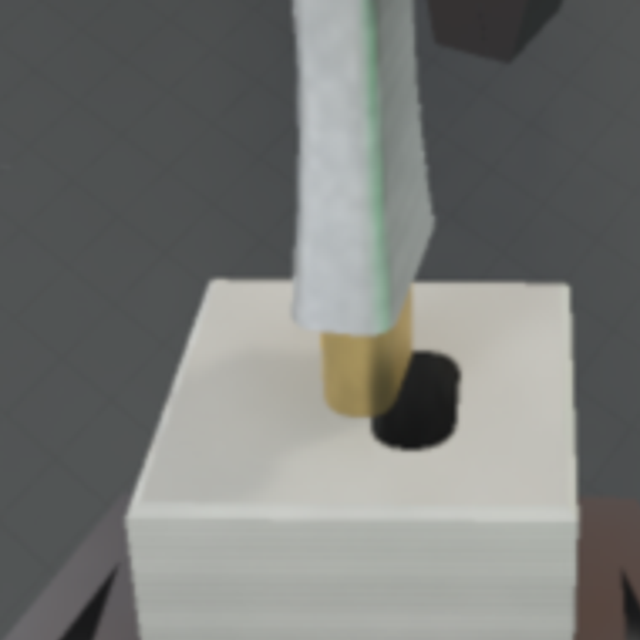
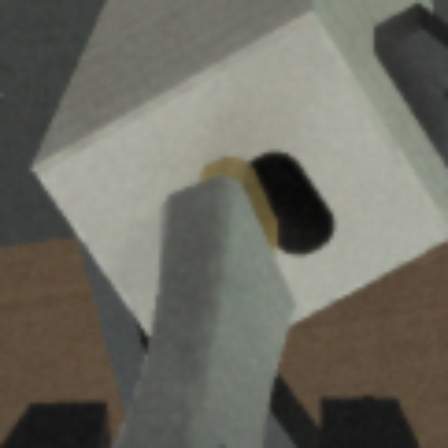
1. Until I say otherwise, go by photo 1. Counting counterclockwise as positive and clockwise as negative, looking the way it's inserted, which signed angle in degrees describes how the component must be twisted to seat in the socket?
8°
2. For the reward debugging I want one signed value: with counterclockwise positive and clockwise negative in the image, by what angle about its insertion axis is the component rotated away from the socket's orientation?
-8°
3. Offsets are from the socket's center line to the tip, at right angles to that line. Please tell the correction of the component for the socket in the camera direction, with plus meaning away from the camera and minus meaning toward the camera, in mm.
-2 mm
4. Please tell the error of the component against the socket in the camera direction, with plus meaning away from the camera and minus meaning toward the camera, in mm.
+2 mm
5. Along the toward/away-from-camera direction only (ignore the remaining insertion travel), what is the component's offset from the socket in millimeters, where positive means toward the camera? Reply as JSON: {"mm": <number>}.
{"mm": -2}
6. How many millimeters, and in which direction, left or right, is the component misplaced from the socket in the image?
3 mm, left
